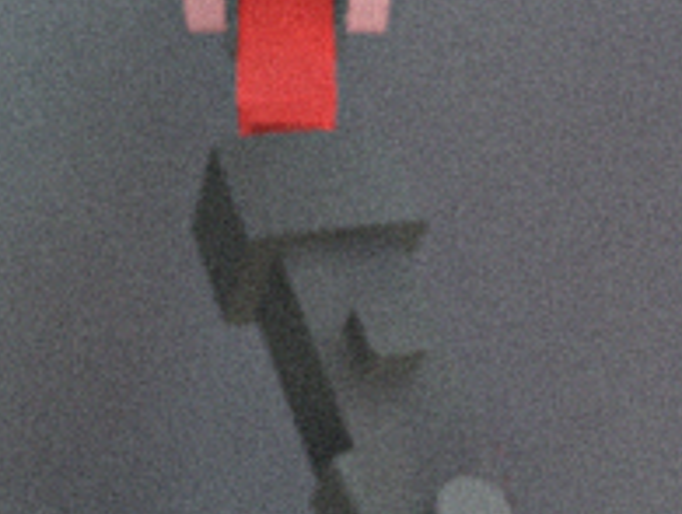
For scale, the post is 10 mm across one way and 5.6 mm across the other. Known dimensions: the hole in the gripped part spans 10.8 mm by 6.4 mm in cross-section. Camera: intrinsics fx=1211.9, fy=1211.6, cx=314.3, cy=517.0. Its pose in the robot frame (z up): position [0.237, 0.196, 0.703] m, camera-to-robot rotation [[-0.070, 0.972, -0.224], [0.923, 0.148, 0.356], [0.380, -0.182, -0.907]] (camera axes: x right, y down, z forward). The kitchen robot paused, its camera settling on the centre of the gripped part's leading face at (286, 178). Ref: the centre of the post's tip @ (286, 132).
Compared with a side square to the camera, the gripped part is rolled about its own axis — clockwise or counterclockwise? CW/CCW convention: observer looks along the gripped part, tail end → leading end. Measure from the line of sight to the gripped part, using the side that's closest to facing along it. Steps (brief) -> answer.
Across its leading end, its midline runs from (199, 186) to (368, 171)
Square to the camera, that would run from (202, 214) to (370, 142)
So it's rolled about 28° clockwise
Final answer: Clockwise
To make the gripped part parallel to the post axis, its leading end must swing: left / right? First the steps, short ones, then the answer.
Leading end at (286, 178)
30 mm back along its center line: (388, 433)
If it were straight, that would be at (286, 446)
The difference has a component of 102.9 px right
At about 11.08 px/mm, that's 102.9 / 11.08 = 9.3 mm
Its tail end leans asin(9.3 / 30) = 18° that way, so its leading end points left
Final answer: Right
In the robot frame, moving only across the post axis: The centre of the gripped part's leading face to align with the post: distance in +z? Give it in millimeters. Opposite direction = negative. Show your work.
Move right ≈ 0.0 mm, along [-0.07, 0.93, 0.36]
Move away from the camera ≈ 2.0 mm, along [0.19, 0.37, -0.91]
z: 0.0 × 0.36 + 2.0 × -0.91 = -1.8 mm
Final answer: -1.8
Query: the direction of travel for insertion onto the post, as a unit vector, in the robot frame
[-0.98, 0.00, -0.20]
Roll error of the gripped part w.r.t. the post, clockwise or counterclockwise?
Clockwise
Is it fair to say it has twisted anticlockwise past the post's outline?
No
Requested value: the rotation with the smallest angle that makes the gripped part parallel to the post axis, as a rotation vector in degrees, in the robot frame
[3, 6, -17]
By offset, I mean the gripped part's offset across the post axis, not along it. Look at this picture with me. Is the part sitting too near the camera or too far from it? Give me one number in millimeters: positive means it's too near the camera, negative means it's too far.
+2.0 mm
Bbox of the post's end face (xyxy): [240, 115, 332, 148]
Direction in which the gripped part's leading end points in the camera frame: [-0.32, -0.87, 0.37]
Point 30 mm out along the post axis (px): (286, 383)
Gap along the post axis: 7.7 mm
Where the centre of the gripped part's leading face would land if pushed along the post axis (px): (286, 118)
